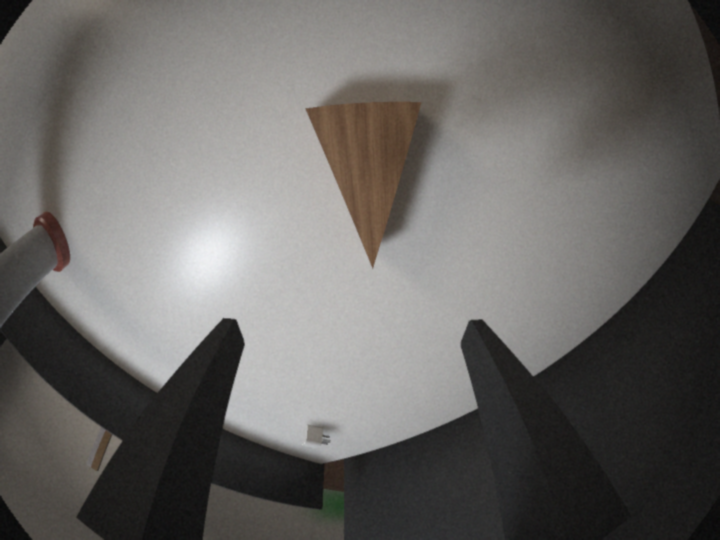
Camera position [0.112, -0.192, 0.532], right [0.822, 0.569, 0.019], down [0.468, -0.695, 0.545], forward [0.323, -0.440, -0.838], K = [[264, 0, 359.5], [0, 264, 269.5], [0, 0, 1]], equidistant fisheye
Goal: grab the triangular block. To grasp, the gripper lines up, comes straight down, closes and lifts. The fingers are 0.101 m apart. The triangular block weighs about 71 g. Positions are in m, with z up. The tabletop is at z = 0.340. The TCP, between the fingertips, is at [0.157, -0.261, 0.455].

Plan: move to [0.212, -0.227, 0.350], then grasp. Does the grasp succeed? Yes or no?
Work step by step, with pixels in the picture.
Open fingertips: [371, 233] and [490, 237]
Their height above the table: 0.010 m
Way in: a finger hits the triangular block at [366, 253].
Answer: No
